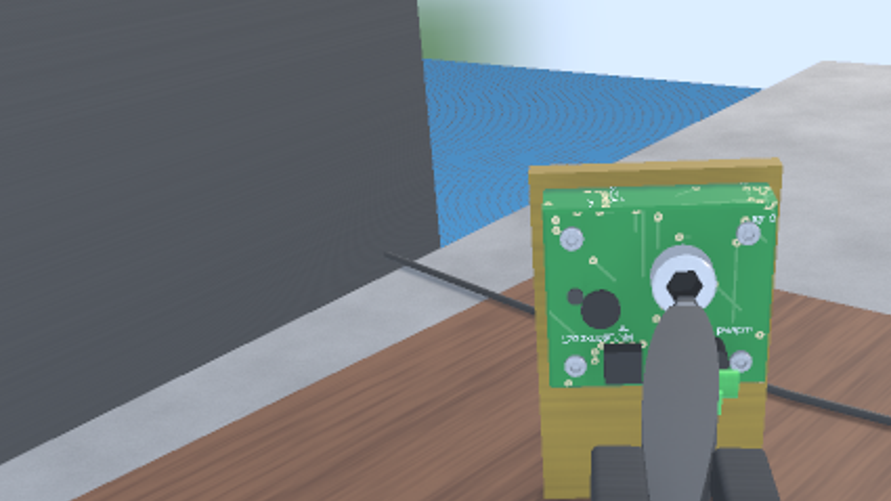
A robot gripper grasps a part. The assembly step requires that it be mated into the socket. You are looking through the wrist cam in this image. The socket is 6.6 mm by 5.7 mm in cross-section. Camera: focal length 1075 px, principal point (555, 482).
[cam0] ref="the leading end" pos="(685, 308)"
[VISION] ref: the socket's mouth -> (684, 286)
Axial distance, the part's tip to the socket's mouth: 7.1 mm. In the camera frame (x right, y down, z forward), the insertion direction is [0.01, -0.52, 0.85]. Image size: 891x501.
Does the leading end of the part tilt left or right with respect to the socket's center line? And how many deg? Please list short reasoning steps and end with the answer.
Leading end at (685, 308)
50 mm back along its center line: (678, 442)
If it were straight, that would be at (716, 441)
The difference has a component of 36.8 px left
At about 6.92 px/mm, that's 36.8 / 6.92 = 5.3 mm
Its back end leans asin(5.3 / 50) = 6° that way, so its leading end points right
Answer: 6° right

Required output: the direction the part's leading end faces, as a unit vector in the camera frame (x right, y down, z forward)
[0.12, -0.53, 0.84]

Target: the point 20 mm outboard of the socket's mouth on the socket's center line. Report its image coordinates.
(694, 329)

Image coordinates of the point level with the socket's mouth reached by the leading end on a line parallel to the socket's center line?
(682, 294)
